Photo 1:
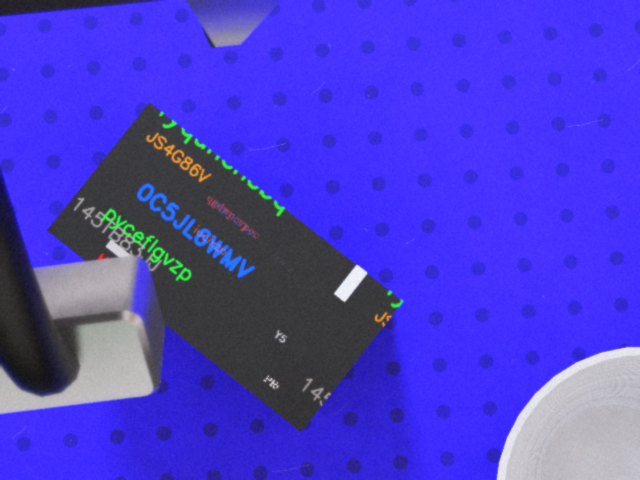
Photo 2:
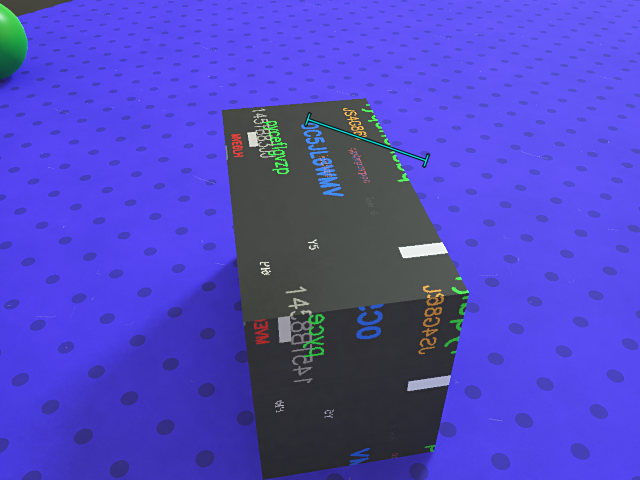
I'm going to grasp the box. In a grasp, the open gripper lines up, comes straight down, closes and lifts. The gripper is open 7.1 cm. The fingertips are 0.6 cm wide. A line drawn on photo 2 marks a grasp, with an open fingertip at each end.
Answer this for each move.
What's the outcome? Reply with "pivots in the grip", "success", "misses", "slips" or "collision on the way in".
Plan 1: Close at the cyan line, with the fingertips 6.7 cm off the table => slips
